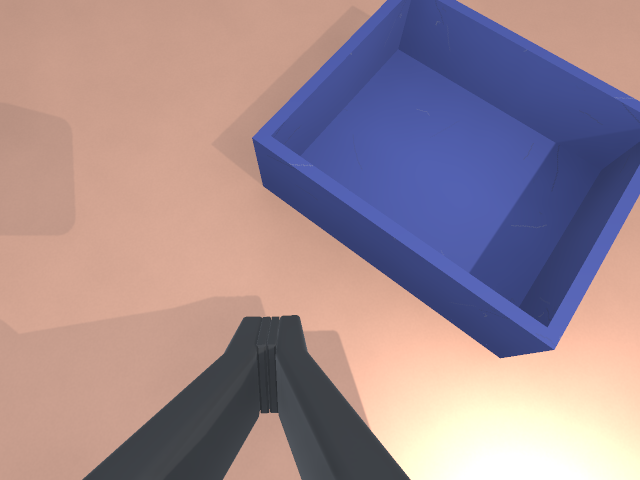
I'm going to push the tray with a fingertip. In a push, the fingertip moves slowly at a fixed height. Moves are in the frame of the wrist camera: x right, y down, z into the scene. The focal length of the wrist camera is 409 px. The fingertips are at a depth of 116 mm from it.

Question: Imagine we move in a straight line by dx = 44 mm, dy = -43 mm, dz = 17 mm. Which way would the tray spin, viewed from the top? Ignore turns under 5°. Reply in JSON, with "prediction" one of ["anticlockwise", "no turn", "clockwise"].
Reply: {"prediction": "no turn"}

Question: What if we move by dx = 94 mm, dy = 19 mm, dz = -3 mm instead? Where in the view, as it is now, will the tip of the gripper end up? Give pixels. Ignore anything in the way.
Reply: (612, 419)

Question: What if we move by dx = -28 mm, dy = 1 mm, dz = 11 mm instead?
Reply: (185, 339)

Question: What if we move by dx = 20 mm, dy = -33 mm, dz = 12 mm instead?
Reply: (340, 230)

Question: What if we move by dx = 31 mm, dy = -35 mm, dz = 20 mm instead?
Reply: (373, 224)

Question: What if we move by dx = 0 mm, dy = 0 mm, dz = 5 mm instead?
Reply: (274, 341)

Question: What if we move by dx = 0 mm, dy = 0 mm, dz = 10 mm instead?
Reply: (276, 338)
